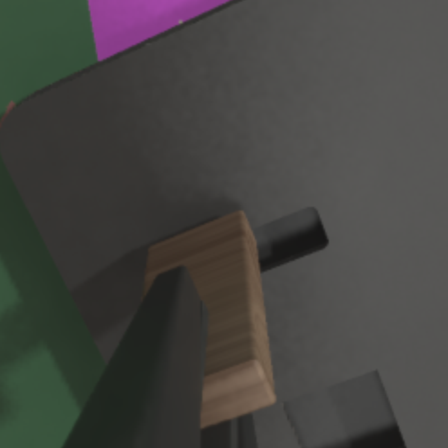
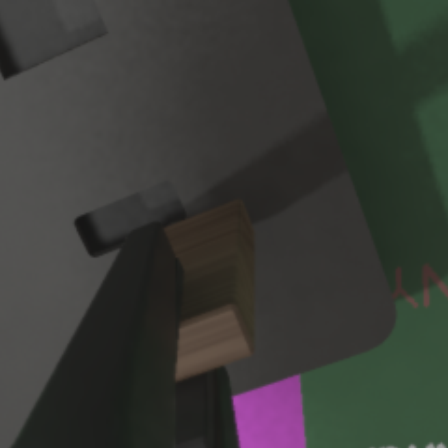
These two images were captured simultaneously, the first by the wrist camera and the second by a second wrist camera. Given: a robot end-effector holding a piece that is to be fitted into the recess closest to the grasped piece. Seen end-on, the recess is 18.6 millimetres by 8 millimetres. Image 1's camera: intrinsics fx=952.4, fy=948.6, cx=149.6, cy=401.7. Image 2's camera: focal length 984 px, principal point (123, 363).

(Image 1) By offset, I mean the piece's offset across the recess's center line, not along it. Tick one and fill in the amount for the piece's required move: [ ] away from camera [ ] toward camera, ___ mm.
Away from camera, 1.4 mm
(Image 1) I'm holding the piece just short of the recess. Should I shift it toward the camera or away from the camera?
I should shift it away from the camera.
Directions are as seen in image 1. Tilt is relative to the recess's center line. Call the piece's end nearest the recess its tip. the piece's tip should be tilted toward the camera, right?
no
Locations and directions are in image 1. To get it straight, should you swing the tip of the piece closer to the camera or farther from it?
farther
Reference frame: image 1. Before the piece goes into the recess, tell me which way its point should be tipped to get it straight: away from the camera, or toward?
Away
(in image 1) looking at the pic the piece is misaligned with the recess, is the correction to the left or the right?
to the right
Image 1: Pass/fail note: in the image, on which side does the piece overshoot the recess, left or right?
Left
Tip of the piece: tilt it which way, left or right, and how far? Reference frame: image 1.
2° to the right
